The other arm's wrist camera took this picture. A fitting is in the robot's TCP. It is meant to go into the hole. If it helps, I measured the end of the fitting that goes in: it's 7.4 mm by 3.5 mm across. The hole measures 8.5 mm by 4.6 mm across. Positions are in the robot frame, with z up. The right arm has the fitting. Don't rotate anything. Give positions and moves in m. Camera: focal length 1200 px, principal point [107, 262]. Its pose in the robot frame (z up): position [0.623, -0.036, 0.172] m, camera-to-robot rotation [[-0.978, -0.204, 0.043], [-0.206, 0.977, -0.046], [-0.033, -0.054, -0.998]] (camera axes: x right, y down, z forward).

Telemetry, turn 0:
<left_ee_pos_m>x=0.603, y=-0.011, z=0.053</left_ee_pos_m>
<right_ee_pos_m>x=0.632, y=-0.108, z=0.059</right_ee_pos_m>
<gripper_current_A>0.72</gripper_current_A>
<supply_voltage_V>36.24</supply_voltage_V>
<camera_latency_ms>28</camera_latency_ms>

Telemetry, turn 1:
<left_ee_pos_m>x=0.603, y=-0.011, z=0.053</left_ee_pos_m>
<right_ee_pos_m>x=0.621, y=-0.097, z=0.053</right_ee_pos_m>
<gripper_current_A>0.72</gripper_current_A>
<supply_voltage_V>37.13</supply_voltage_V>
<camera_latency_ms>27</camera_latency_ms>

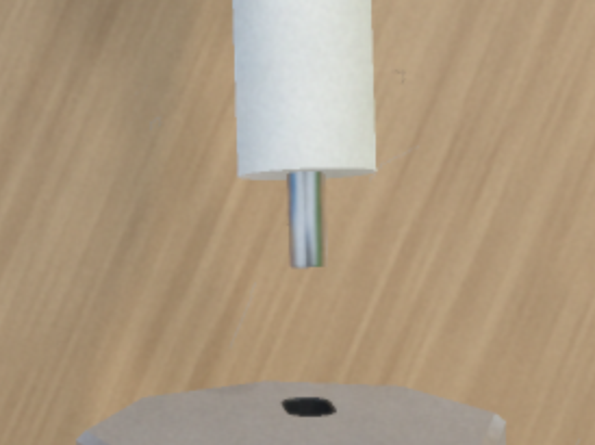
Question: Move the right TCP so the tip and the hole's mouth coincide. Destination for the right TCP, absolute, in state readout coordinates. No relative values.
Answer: x=0.618, y=-0.083, z=0.052

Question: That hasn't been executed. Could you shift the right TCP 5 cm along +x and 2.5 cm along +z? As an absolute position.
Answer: x=0.671, y=-0.097, z=0.078

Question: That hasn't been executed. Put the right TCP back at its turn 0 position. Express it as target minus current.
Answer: x=0.011, y=-0.011, z=0.006
